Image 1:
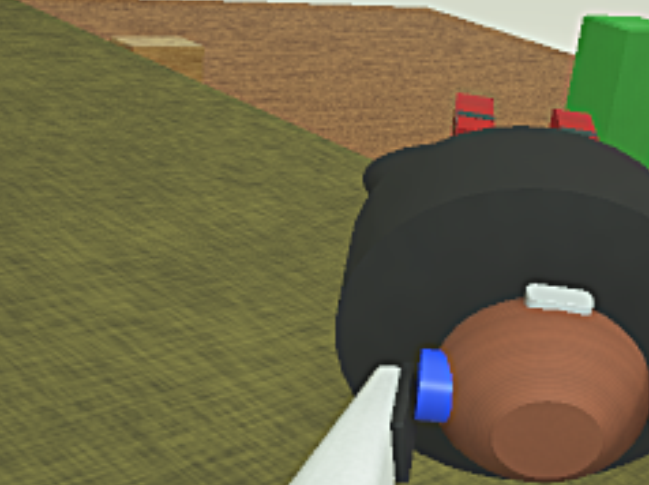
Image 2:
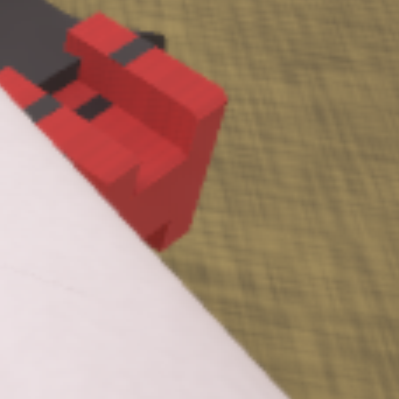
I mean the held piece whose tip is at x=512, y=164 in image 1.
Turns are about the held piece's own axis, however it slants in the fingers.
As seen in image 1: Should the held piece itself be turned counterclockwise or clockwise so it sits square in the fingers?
counterclockwise
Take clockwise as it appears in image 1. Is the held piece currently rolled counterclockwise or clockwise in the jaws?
clockwise
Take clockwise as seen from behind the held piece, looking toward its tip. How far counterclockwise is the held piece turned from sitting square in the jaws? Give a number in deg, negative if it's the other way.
-11
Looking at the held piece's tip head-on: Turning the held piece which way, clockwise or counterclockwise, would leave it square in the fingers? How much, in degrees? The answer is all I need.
11° clockwise
